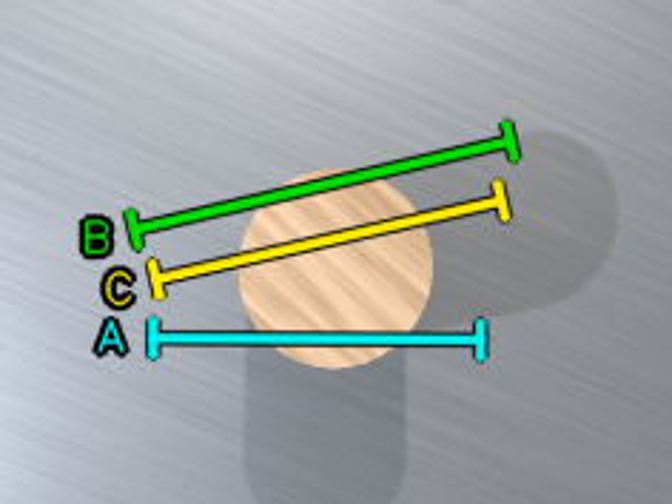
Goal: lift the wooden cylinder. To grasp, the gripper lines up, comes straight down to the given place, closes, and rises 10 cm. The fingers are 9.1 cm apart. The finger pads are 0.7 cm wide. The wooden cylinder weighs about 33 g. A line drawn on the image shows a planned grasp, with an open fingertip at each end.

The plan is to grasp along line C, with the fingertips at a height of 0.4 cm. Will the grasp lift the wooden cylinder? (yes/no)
yes
